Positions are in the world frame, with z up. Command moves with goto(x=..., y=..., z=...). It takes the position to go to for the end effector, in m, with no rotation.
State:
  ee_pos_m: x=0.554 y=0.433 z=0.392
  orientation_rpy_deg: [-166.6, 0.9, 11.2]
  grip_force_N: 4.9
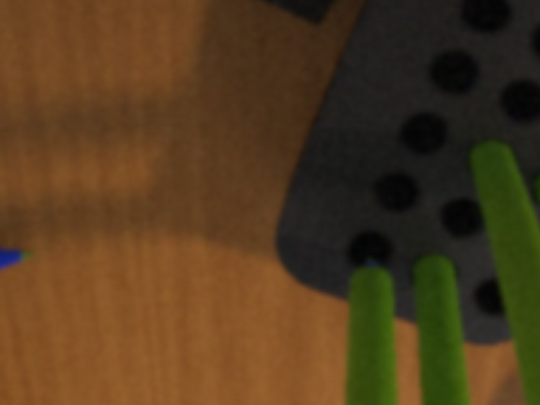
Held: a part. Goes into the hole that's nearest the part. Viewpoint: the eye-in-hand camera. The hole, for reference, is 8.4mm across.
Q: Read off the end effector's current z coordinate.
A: 0.392 m
